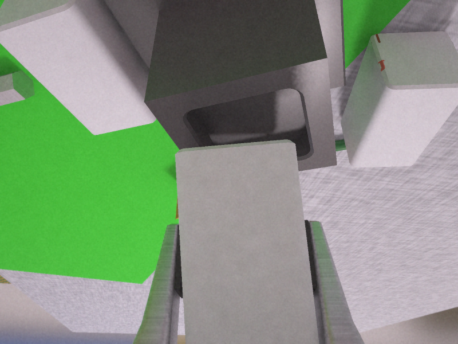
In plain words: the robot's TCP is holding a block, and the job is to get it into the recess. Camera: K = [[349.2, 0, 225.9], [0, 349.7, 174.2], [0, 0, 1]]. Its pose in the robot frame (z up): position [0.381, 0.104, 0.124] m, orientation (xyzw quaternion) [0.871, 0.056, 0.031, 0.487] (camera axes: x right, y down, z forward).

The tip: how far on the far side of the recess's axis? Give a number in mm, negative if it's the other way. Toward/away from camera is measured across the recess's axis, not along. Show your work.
Tip at [235, 157], recess at [252, 137]
Gap along the axis ≈ 5.5 mm
Pushed straight in, it lands at [235, 140]
Its miss has a component of 2.1 px away from the camera
Scale that way ≈ 2.28 px/mm
Offset = 2.1 / 2.28 = 0.9 mm
=> 0.9
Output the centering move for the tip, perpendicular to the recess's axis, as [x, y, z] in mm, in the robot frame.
[4.5, 1.8, 0.0]
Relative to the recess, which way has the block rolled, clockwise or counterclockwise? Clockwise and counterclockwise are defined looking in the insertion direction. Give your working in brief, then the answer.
Across its tip, its midline runs from [186, 161] to [284, 152]
Matched to the recess, that would run from [189, 163] to [284, 149]
So it's rolled about 15° clockwise
=> Clockwise
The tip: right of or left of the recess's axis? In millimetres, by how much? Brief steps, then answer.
Tip at [235, 157], recess at [252, 137]
Gap along the axis ≈ 5.5 mm
Pushed straight in, it lands at [235, 140]
Its miss has a component of 17.6 px left
Scale that way ≈ 3.73 px/mm
Offset = 17.6 / 3.73 = 4.7 mm
=> Left, 4.7 mm
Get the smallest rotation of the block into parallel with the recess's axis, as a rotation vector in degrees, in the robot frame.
[-20, -7, 0]
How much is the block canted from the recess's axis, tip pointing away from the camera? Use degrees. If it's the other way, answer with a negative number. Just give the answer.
-21
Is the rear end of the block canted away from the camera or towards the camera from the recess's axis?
Away
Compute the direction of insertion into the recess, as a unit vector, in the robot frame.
[0.00, 0.00, -1.00]
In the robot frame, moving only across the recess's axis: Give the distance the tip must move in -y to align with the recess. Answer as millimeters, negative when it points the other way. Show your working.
Move right ≈ 4.7 mm, along [0.98, 0.19, 0.00]
Move away from the camera ≈ -0.9 mm, along [0.19, -0.98, 0.00]
y: 4.7 × 0.19 + -0.9 × -0.98 = 1.8 mm
=> -1.8
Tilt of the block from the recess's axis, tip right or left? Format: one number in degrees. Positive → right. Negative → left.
-3
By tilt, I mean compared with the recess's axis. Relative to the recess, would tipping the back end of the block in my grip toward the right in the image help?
No
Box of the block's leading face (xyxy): [177, 139, 291, 170]
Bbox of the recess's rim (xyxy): [182, 88, 312, 172]
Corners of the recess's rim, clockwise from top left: [182, 114], [298, 88], [312, 157], [219, 172]
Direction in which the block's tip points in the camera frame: [-0.08, -0.98, 0.18]
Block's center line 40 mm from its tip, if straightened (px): [237, 321]
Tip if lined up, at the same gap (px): [253, 154]
